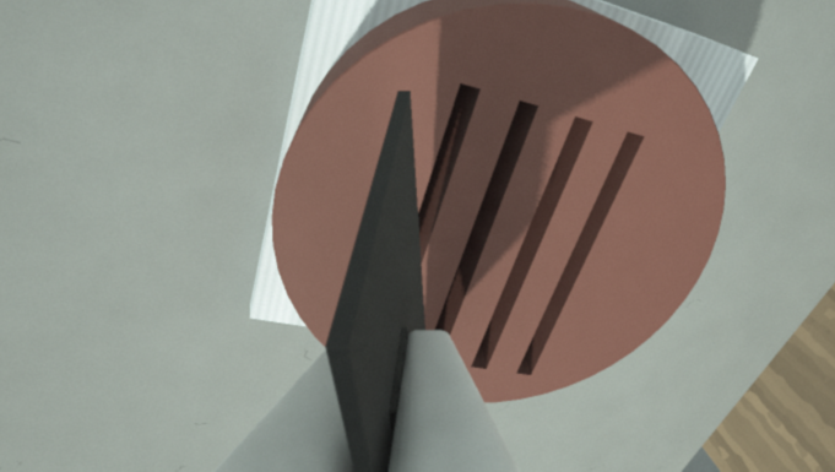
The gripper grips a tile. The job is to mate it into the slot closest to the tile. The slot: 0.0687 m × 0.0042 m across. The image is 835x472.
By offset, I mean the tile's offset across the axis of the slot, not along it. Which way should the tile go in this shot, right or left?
It should go right.

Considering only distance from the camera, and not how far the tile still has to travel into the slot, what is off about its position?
It is too close to the camera

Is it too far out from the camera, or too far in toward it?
Too far in toward the camera, 3.5 mm.

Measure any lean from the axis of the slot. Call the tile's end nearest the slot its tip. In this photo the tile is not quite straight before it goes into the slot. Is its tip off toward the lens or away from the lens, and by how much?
Toward the lens, 9°

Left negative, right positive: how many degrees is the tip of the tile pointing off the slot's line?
8°

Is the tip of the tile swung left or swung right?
It's swung right.

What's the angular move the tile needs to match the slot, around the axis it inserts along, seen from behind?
18 degrees clockwise

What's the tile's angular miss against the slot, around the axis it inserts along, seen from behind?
18 degrees counterclockwise

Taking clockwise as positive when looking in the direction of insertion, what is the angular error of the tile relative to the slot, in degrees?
-18°
